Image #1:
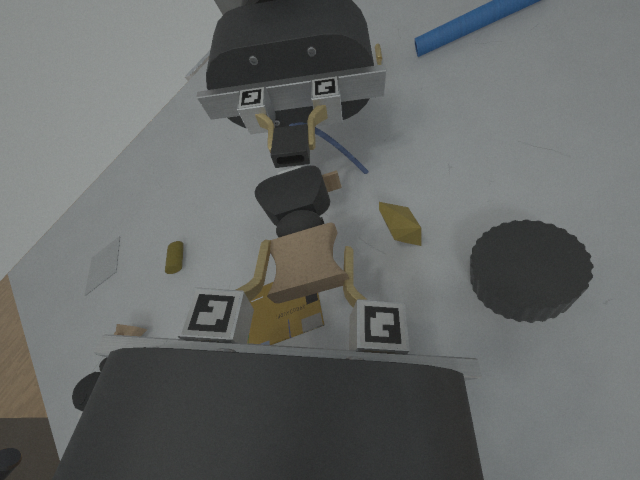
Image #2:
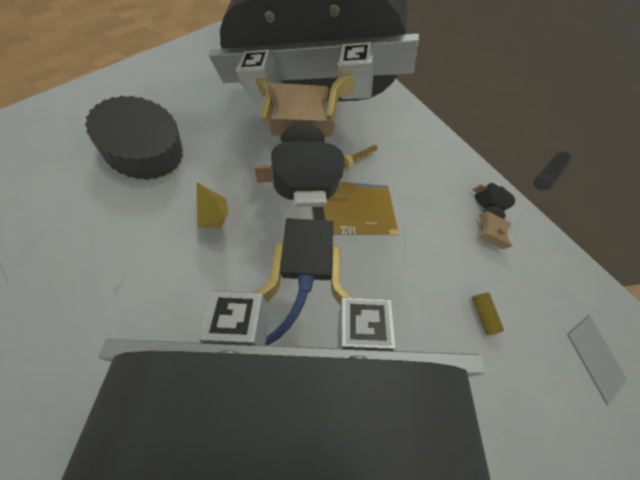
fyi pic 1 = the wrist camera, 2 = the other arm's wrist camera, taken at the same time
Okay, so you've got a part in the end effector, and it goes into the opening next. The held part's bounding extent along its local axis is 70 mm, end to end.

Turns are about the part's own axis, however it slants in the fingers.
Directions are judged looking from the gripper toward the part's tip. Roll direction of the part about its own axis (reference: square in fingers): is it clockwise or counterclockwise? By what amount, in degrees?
counterclockwise, 17 degrees

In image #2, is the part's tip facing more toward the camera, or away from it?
toward

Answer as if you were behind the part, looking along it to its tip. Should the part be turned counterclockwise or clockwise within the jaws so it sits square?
clockwise

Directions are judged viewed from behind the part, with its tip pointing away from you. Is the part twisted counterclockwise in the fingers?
yes
